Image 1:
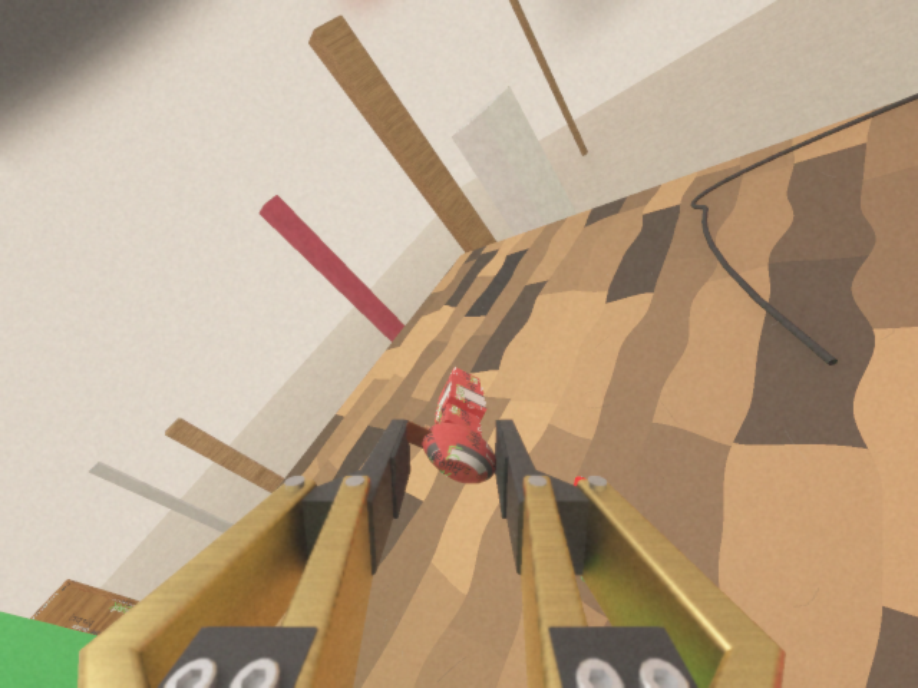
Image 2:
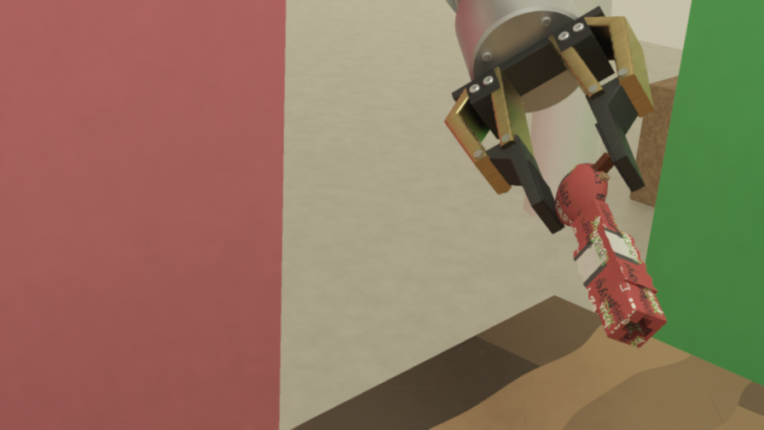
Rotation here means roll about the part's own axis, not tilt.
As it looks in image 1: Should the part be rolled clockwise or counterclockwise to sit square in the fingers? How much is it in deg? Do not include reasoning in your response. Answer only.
counterclockwise, 26°
